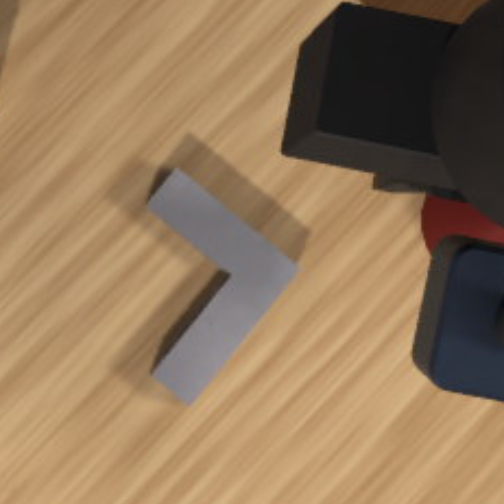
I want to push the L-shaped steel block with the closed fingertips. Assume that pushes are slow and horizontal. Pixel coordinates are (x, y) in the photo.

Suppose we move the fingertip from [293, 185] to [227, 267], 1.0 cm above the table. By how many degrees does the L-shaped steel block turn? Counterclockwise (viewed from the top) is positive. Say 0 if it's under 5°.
0
